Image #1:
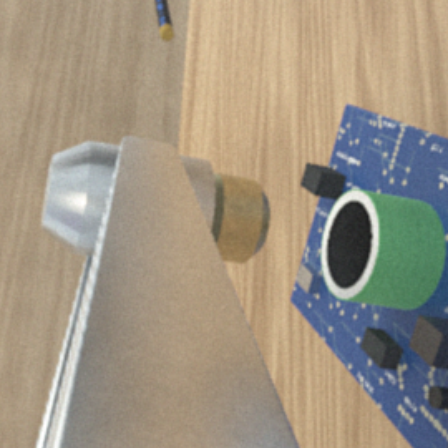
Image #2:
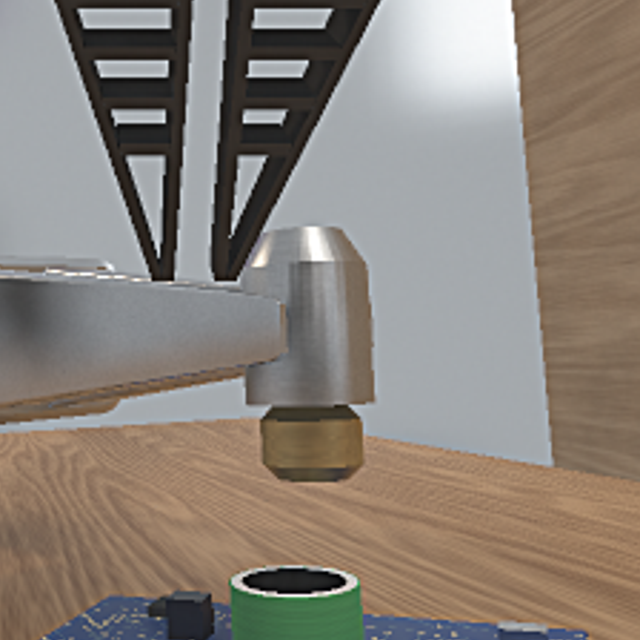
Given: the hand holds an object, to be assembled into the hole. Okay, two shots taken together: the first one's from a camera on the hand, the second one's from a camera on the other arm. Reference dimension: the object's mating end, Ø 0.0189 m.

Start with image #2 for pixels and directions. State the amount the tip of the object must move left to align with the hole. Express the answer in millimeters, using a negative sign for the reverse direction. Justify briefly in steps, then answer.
Tip at [313, 478], hole at [293, 580]
Gap along the axis ≈ 19.3 mm
Pushed straight in, it lands at [320, 582]
Its miss has a component of 26.7 px right
Scale that way ≈ 5.44 px/mm
Offset = 26.7 / 5.44 = 4.9 mm
Answer: 4.9

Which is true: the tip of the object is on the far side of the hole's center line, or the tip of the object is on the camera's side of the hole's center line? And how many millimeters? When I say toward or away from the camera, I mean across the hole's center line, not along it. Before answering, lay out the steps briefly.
Image #2: tip at [313, 478], hole at [293, 580]
Image #1: tip at [258, 222], hole at [348, 244]
Let g be the gap along the axis, d the offset away from image #2's camera, and s the offset to the right in image #2
s ≈ 4.9 mm
In image #2 it looks 18.4 mm out along the axis: 0.97 g + 0.24 d = 18.4
In image #1 it looks -1.4 mm across the axis (down is positive): 1.0 d - 0.05 s = -1.4
Solving: g = 19.3 mm, d = -1.2 mm
Answer: 1.2 mm to the camera's side

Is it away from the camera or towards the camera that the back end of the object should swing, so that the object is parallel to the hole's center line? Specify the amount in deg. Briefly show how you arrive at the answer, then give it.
If it were straight, the object would be seen about 82° from end-on
It's seen about 84° from end-on
Its back end leans 84 - 82 = 2° away from the camera, so its tip points towards the camera
Answer: 2° towards

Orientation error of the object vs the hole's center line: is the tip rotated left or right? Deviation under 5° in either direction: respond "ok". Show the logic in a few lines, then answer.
Tip at [313, 478]
30 mm back along its center line: [305, 319]
If it were straight, that would be at [302, 319]
The difference has a component of 3.1 px right
At about 5.35 px/mm, that's 3.1 / 5.35 = 0.6 mm
Its back end leans asin(0.6 / 30) = 1° that way, so its tip points left
Answer: ok

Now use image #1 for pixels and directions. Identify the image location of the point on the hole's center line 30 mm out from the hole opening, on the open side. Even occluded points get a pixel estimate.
[218, 222]

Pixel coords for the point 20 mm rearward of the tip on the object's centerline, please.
[170, 210]

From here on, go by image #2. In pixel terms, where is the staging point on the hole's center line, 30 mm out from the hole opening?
[282, 421]

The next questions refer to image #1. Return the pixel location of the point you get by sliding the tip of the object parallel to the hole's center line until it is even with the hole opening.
[338, 236]

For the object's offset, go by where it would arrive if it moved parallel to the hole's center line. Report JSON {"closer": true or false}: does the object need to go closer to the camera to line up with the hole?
{"closer": true}

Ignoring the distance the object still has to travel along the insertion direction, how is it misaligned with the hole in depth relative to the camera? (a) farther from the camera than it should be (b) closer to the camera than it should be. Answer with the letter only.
a
